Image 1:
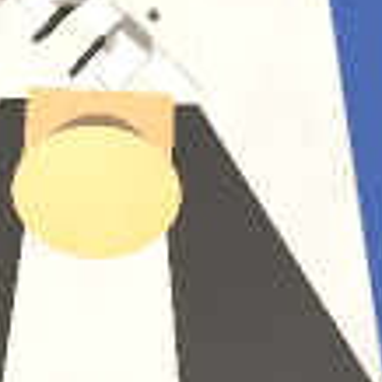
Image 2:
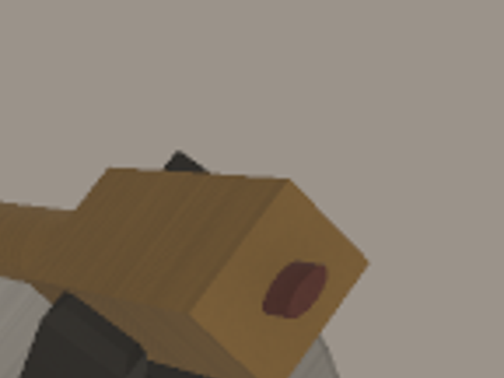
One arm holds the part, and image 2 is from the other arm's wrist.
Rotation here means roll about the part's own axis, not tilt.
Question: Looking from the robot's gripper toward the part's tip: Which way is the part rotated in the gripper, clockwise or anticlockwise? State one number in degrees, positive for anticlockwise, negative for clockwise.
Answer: -1
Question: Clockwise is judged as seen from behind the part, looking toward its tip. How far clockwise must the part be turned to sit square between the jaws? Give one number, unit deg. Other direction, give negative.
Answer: -1
